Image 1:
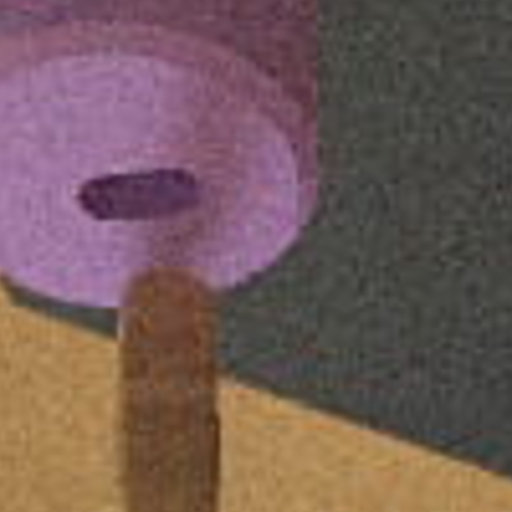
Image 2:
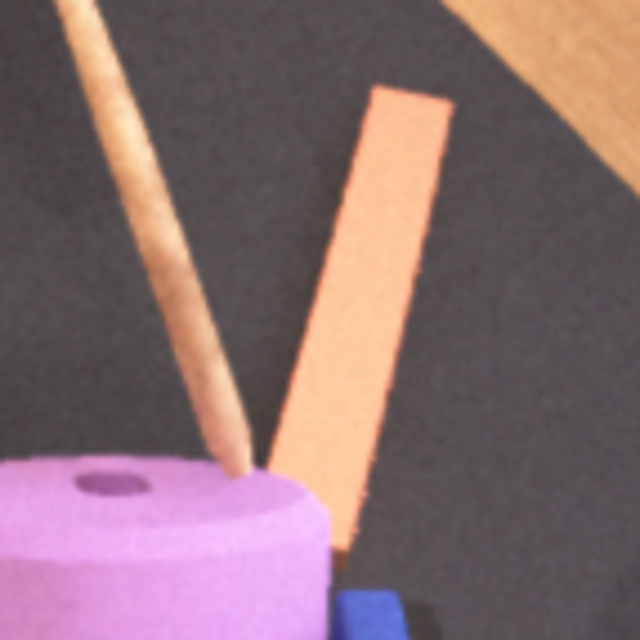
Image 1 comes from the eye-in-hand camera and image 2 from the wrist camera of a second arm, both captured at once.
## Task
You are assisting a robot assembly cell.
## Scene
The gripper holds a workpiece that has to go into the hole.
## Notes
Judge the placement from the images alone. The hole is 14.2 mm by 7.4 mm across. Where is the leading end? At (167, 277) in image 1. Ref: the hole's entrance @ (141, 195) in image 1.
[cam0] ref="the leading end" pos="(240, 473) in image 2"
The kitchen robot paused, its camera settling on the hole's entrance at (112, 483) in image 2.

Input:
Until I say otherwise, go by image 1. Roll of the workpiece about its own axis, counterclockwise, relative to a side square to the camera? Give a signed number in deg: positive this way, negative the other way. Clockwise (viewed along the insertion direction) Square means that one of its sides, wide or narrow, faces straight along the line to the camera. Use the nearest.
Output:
-3
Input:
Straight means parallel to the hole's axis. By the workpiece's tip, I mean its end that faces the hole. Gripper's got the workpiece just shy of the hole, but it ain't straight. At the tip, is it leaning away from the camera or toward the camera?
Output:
Away
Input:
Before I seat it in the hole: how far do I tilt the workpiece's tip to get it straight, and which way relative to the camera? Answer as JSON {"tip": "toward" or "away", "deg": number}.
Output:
{"tip": "toward", "deg": 19}
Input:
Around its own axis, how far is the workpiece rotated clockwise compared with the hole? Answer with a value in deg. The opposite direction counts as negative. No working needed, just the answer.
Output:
13
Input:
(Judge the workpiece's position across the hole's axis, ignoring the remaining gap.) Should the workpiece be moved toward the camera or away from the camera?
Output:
toward the camera
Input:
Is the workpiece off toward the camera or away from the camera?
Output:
away from the camera
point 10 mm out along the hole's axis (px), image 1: (137, 262)
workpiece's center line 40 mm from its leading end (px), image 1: (167, 482)
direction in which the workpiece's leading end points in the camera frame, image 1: [0.01, -0.56, 0.83]
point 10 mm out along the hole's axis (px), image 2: (111, 384)
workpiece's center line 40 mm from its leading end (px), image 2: (111, 101)
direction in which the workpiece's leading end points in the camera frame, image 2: [0.33, 0.94, 0.10]
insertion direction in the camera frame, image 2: [0.01, 0.98, 0.18]
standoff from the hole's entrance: 0.7 mm
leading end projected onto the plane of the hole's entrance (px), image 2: (240, 480)
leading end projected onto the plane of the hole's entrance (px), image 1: (167, 272)
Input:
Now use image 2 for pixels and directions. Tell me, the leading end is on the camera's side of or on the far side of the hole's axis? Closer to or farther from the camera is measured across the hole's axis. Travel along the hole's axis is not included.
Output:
far side
